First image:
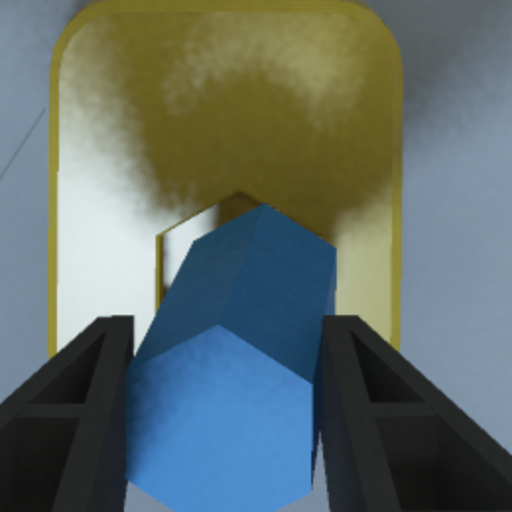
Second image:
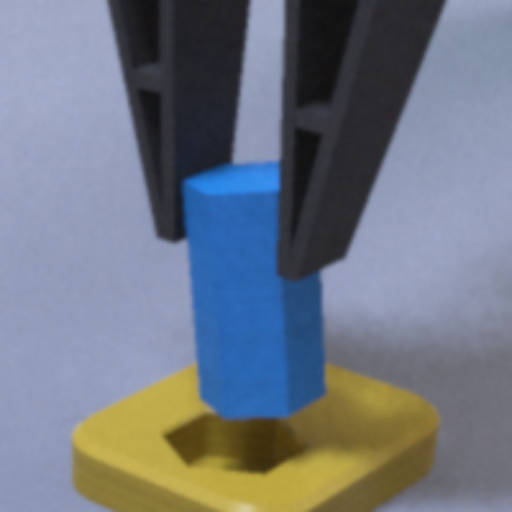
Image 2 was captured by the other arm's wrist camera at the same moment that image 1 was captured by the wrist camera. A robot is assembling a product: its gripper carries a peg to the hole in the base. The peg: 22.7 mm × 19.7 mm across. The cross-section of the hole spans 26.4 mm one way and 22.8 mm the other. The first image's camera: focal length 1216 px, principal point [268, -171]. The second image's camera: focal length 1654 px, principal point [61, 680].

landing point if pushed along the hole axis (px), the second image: [258, 439]
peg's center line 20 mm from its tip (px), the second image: [255, 287]
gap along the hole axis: 8.6 mm
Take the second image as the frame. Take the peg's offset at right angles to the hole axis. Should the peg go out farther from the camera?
No
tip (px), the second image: [262, 396]
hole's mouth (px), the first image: [239, 284]
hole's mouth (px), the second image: [234, 439]
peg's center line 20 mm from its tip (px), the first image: [243, 351]
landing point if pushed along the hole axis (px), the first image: [262, 262]
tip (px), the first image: [264, 285]
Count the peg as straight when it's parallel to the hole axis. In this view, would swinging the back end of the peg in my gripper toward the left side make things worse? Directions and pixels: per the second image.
Yes
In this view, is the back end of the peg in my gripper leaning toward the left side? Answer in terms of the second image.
Yes
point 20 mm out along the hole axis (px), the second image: [241, 337]
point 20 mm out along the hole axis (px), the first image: [239, 344]
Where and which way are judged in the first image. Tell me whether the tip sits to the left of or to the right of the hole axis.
right
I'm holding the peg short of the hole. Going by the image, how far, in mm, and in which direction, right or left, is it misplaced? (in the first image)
3.4 mm, right
